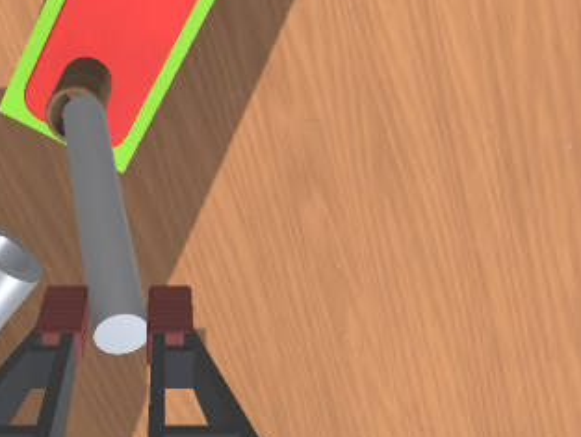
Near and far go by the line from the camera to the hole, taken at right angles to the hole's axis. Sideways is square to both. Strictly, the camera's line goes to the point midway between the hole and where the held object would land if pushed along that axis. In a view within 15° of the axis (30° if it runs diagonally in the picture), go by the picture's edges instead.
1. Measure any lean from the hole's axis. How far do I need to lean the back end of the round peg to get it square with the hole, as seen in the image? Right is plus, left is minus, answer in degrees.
-15°

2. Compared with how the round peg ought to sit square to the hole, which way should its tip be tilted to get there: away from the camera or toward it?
Away from the camera

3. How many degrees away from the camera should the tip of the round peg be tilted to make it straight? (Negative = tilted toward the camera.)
13°

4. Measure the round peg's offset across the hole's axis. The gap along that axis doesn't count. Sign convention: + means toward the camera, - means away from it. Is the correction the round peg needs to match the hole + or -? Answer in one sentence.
The correction is -.

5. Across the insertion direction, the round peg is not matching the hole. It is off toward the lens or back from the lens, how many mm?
Toward the lens, 3.7 mm.

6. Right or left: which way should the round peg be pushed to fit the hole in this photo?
It should be pushed to the left.

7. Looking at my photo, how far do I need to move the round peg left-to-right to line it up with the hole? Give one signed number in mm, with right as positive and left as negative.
-1.9 mm
